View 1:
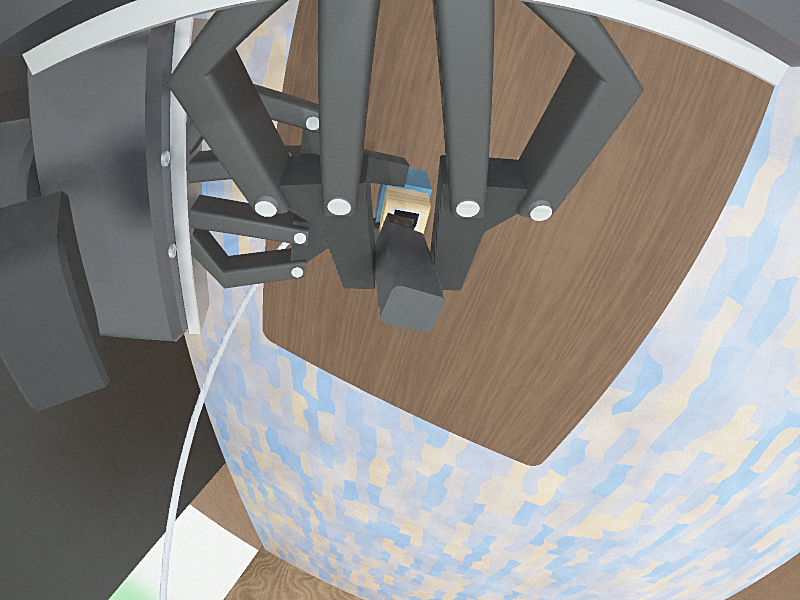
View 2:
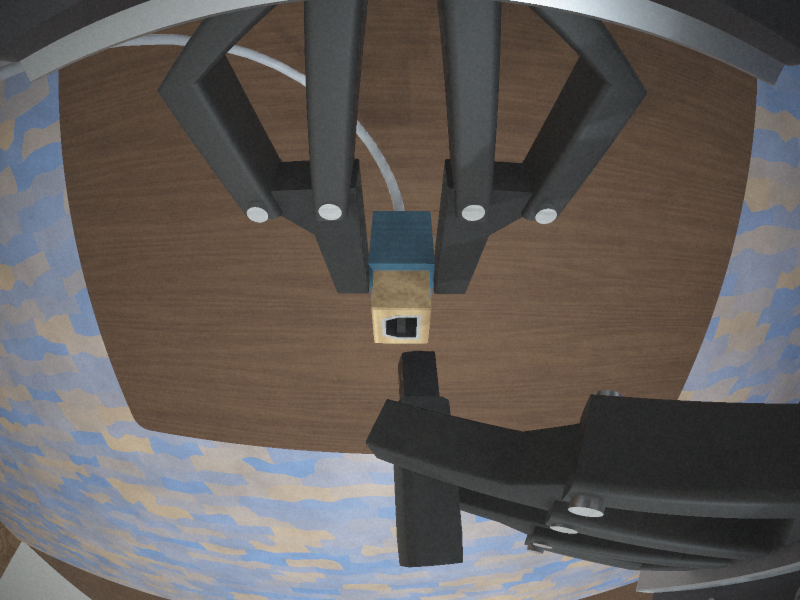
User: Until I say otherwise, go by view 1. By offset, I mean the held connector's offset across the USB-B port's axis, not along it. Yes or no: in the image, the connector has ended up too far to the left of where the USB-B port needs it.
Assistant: Yes
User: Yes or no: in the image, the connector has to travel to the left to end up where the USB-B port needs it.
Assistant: No
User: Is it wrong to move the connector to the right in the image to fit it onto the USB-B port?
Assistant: No
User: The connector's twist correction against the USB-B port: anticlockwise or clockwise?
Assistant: The twist correction is anticlockwise.
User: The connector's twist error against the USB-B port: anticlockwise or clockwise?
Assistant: The twist error is clockwise.
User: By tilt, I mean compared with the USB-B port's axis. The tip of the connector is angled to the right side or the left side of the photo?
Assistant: It is angled to the left side.
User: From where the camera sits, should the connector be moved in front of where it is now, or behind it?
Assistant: behind
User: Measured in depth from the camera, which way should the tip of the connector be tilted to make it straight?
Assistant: Toward the camera
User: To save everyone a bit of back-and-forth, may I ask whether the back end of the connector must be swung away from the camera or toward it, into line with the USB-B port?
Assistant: Away
